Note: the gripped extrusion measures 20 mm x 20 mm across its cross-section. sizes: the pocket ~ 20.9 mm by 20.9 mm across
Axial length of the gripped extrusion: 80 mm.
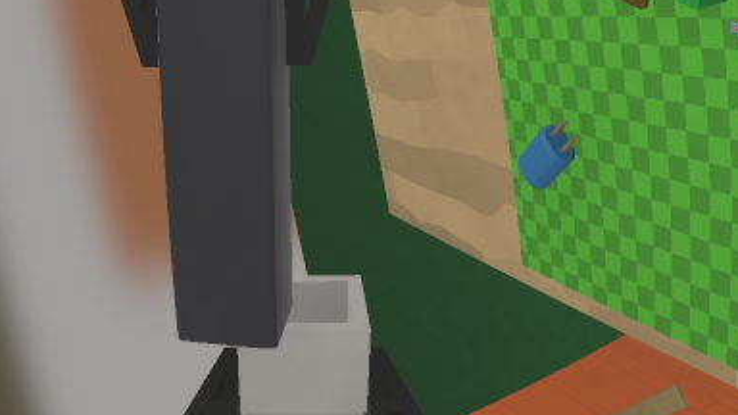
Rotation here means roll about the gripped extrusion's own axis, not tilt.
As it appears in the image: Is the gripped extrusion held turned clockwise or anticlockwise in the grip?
clockwise
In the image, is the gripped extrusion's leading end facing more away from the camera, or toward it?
away
